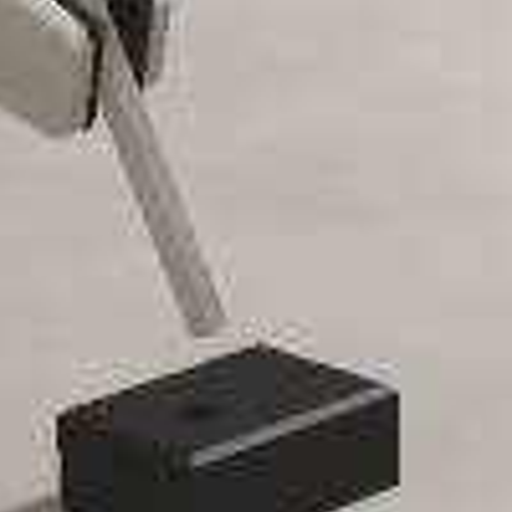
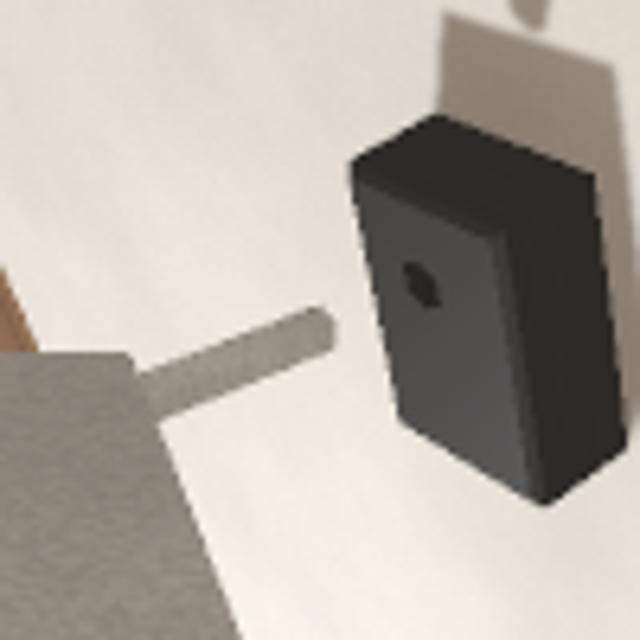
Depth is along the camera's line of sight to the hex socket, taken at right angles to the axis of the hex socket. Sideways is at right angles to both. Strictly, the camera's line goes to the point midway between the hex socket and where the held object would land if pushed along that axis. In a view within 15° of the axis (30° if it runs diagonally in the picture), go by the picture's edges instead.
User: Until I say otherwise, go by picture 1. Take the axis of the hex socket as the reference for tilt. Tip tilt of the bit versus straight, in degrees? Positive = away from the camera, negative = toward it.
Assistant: +4°

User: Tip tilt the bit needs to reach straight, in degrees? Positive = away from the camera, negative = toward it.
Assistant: -4°

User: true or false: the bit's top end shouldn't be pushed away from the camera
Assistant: false

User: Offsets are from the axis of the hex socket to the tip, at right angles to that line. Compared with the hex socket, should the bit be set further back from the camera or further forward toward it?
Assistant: Further back

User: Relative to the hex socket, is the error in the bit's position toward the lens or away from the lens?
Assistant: Toward the lens

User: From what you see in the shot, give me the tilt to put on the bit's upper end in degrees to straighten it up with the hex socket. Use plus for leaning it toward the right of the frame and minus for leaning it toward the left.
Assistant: 18°

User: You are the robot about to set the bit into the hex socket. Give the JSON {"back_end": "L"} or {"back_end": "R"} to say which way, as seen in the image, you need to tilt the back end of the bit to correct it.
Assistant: {"back_end": "R"}

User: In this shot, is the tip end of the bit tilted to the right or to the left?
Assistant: It's tilted to the right.

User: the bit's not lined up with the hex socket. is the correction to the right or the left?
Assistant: to the left

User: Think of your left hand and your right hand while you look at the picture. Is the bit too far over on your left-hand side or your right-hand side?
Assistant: It's too far over on the right-hand side.

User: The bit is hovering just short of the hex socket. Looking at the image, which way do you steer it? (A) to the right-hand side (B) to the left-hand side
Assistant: B
